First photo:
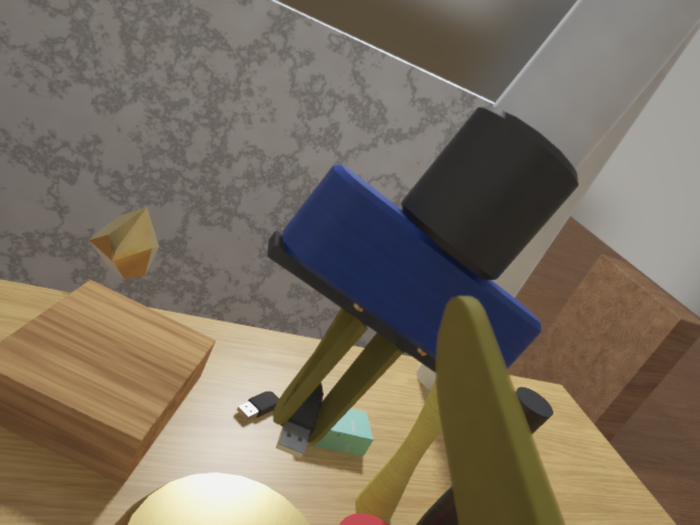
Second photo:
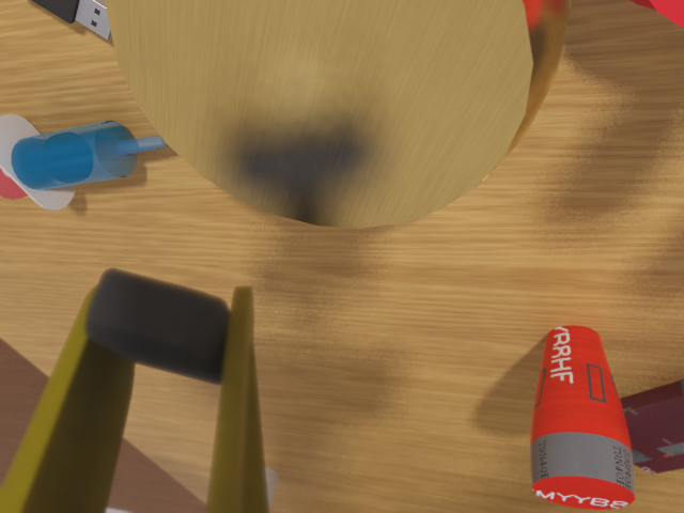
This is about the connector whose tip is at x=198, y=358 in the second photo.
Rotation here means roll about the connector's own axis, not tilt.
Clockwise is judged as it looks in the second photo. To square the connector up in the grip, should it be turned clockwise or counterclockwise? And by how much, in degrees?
counterclockwise, 15°

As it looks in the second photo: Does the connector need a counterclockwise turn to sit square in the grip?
yes

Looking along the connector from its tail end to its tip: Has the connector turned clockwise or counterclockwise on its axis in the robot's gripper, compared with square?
clockwise

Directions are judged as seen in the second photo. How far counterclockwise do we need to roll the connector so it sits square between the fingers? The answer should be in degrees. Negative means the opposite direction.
15
